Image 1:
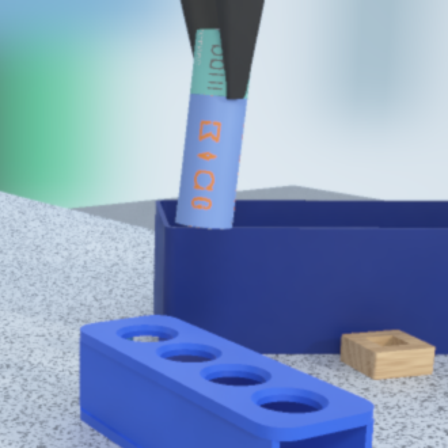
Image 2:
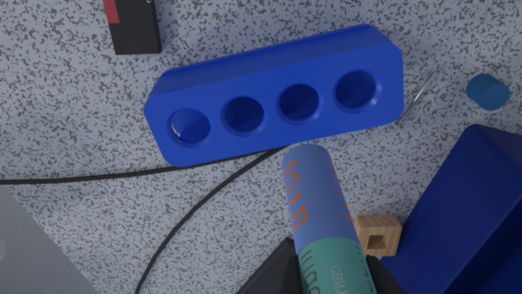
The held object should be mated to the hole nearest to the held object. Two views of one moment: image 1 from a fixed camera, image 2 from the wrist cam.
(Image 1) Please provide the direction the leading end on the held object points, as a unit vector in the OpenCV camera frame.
[-0.09, 0.98, 0.20]
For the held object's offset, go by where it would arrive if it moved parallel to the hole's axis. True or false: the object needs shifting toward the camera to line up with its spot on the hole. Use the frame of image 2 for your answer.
True
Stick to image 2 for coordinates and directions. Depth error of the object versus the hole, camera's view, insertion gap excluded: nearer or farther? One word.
farther
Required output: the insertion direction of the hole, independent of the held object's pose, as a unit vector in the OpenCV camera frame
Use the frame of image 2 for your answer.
[-0.03, -0.53, 0.85]
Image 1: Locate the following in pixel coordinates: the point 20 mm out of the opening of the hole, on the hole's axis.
(190, 302)
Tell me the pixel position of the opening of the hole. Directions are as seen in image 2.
(299, 104)
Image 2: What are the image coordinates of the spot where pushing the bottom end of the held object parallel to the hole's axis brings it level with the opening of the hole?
(293, 110)
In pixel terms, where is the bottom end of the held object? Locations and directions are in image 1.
(203, 225)
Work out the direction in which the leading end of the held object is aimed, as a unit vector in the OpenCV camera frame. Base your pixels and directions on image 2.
[-0.07, -0.61, 0.79]
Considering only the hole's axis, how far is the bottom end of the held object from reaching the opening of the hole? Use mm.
50.3 mm
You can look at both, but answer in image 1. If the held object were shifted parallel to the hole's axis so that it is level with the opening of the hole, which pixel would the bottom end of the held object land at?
(199, 354)
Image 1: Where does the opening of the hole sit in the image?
(188, 352)
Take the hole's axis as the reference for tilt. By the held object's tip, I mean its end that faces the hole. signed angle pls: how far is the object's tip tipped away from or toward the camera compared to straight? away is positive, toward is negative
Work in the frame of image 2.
-6°
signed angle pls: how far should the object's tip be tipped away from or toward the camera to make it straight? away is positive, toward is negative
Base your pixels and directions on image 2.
+6°
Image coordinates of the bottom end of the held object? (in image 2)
(306, 162)
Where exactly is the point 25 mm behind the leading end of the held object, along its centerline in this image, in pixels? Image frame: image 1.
(211, 158)
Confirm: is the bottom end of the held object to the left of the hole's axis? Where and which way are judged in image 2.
Yes
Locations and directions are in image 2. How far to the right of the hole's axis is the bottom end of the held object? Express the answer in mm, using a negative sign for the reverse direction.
-3.8
